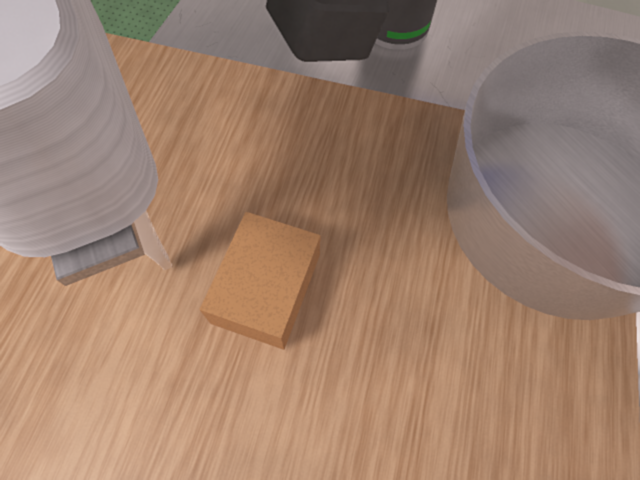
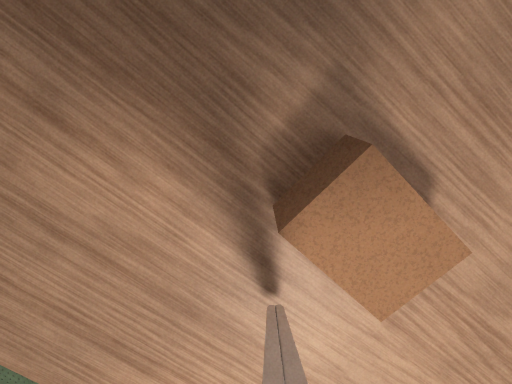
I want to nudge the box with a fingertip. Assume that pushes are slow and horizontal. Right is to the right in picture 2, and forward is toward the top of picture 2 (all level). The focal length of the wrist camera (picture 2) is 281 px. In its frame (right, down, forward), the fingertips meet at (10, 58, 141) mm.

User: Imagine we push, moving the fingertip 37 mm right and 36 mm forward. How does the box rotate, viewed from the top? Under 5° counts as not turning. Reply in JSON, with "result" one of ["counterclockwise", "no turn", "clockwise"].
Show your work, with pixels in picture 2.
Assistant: The push goes from (275, 307) to (356, 242).
In picture 2, it goes mostly right.
The center of mass is at (362, 226). Projected to the push's height, it's at (356, 219).
The push's line passes below the center of mass.
Pushing right, below the center of mass, turns it counterclockwise.
Answer: {"result": "counterclockwise"}

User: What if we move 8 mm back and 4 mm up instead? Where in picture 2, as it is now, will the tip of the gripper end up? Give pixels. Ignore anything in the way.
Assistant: (275, 326)

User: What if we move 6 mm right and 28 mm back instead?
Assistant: (285, 350)
